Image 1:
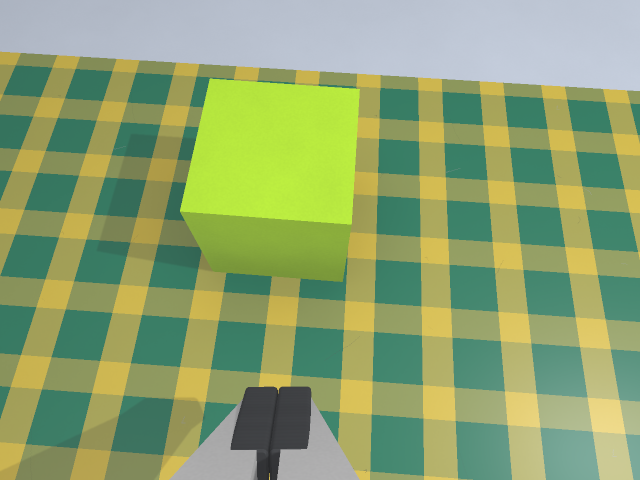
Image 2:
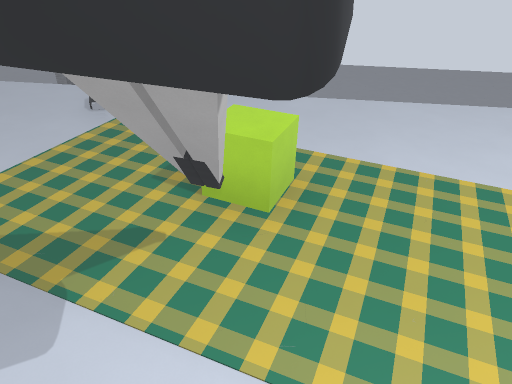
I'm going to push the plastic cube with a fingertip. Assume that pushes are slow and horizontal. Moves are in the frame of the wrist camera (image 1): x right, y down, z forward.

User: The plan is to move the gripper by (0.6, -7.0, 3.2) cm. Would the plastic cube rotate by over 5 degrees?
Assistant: Yes

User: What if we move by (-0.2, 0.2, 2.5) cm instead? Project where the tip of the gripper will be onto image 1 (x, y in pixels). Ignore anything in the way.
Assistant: (280, 379)

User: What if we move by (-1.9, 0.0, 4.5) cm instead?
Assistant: (236, 358)

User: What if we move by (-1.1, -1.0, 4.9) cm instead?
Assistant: (259, 329)

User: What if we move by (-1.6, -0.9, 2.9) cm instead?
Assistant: (237, 344)

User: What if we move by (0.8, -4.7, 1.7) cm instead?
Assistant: (309, 229)

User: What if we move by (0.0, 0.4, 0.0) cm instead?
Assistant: (278, 414)

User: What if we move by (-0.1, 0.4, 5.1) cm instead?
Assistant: (288, 364)

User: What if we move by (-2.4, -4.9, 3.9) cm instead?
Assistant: (221, 226)
